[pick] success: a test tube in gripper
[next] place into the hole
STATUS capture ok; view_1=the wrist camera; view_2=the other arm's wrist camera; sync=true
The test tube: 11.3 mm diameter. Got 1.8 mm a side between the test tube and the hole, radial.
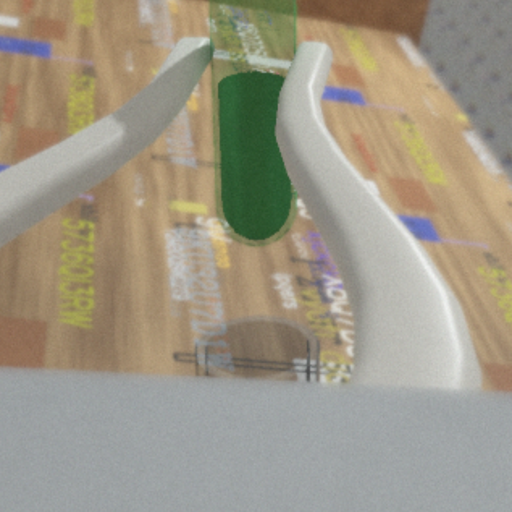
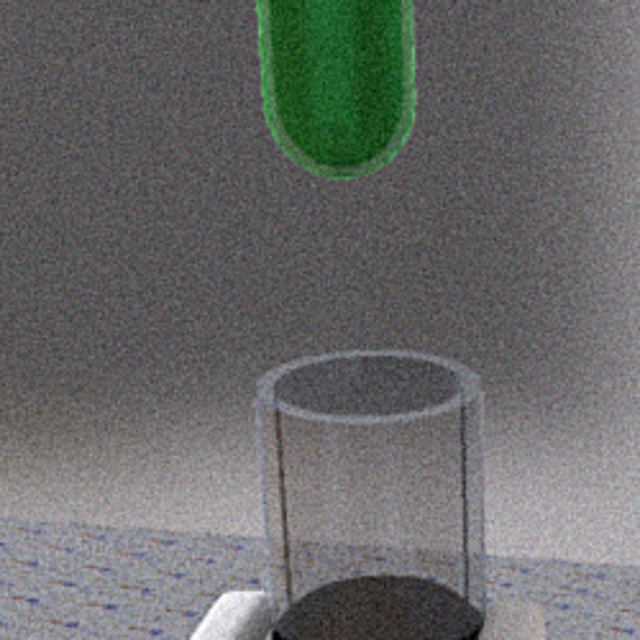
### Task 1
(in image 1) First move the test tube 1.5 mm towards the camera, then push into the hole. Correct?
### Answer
Yes. It's already straight, so go ahead.
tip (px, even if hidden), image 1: (257, 241)
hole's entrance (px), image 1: (257, 347)
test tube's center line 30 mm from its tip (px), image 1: (253, 38)
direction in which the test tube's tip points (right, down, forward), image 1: [-0.02, 0.93, 0.37]
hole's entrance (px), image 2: (369, 385)
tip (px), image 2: (343, 175)
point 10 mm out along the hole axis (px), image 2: (363, 260)
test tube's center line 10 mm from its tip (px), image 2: (337, 39)
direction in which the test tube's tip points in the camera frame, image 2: [-0.01, 0.89, 0.45]
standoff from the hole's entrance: 16.3 mm
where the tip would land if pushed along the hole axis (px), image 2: (353, 381)
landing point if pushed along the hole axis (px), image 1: (259, 342)

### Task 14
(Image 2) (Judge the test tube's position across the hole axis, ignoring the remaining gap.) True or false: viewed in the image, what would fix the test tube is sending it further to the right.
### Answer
True
